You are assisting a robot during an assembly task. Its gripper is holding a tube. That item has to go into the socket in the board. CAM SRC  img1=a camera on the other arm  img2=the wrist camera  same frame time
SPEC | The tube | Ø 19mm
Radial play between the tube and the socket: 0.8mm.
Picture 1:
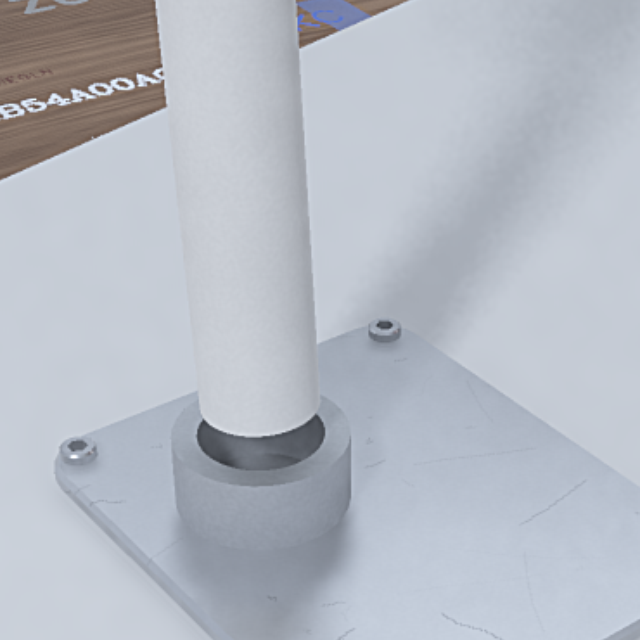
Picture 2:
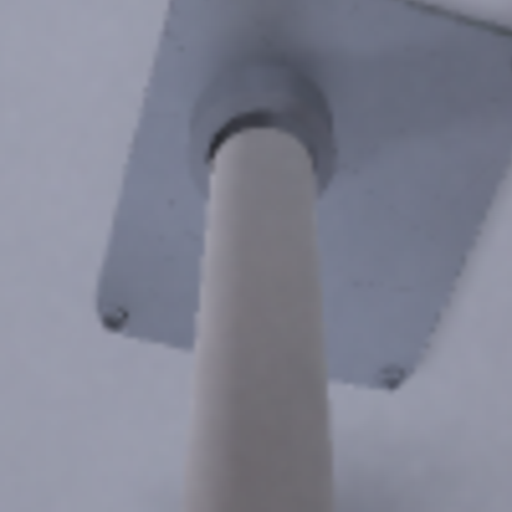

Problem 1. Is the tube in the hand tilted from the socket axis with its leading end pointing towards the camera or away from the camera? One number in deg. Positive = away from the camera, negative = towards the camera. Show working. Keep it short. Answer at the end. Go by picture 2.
If it were straight, the tube would be seen about 30° from end-on
It's seen about 28° from end-on
Its back end leans 30 - 28 = 2° towards the camera, so its leading end points away from the camera
=> 2
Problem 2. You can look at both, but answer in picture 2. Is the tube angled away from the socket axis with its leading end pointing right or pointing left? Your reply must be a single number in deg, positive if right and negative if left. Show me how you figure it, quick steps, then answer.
Leading end at (262, 173)
50 mm back along its center line: (260, 328)
If it were straight, that would be at (263, 339)
The difference has a component of 3.2 px left
At about 6.64 px/mm, that's 3.2 / 6.64 = 0.5 mm
Its back end leans asin(0.5 / 50) = 1° that way, so its leading end points right
=> 1
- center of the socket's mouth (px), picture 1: (261, 432)
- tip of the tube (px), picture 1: (260, 402)
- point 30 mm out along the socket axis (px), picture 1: (254, 268)
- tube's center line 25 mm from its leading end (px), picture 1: (248, 262)
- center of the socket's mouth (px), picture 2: (261, 158)
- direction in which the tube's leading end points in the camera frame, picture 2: [0.01, -0.49, 0.87]
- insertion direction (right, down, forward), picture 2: [0.00, -0.52, 0.85]
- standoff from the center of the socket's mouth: 5.7 mm
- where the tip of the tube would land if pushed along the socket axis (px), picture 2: (262, 158)
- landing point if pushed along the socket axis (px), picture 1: (261, 432)
